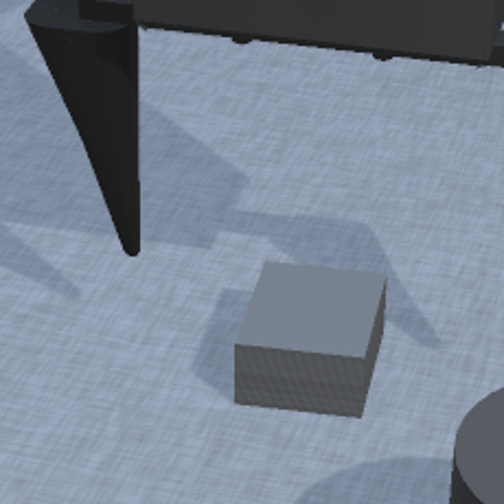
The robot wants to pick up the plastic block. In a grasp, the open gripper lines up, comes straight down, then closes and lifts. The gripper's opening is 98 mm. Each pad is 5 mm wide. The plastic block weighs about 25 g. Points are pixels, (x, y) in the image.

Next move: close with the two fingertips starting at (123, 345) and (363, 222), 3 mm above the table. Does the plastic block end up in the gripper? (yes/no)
no
